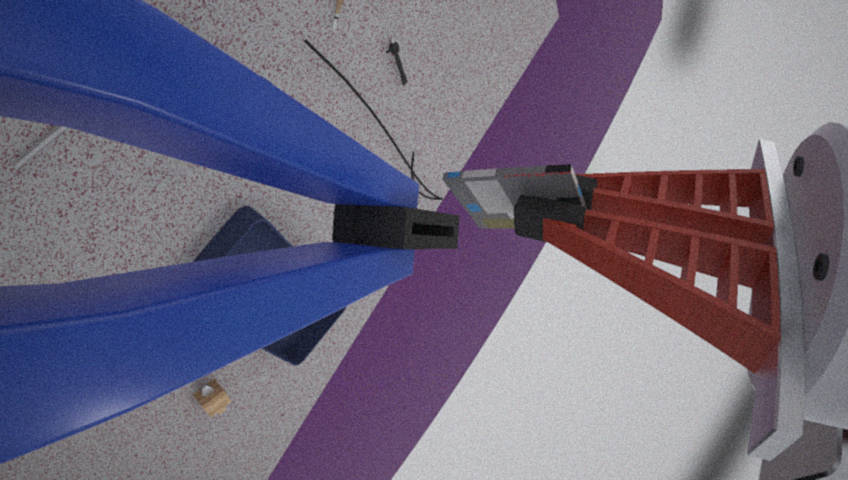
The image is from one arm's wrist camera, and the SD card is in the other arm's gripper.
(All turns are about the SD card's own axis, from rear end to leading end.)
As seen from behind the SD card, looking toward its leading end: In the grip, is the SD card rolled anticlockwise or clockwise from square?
anticlockwise
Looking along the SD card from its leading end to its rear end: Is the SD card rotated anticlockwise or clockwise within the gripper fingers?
clockwise
